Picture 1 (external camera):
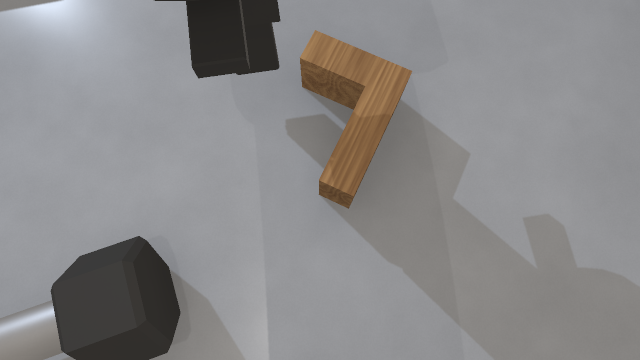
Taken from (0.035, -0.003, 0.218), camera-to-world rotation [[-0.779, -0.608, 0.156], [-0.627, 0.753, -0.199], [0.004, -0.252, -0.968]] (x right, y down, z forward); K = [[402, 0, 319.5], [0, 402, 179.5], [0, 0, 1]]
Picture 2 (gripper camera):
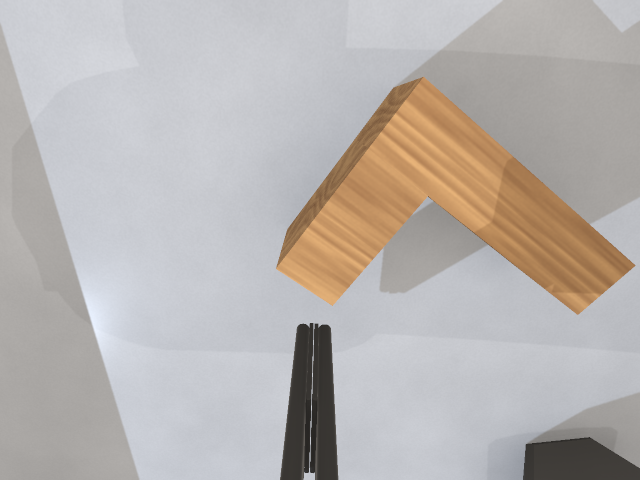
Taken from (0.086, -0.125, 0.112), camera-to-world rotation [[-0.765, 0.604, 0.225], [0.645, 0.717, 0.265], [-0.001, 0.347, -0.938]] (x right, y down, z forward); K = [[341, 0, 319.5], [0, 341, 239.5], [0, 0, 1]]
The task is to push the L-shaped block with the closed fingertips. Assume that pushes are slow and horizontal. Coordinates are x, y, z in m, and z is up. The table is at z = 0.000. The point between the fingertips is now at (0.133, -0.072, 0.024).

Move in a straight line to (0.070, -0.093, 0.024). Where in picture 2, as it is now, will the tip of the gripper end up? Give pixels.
(447, 175)

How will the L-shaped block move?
It slides, and turns clockwise by about 25° (seen from above).

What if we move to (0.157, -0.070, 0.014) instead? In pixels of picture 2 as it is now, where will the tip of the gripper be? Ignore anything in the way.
(266, 375)

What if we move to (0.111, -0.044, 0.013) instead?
(413, 351)

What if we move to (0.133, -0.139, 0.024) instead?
(146, 193)
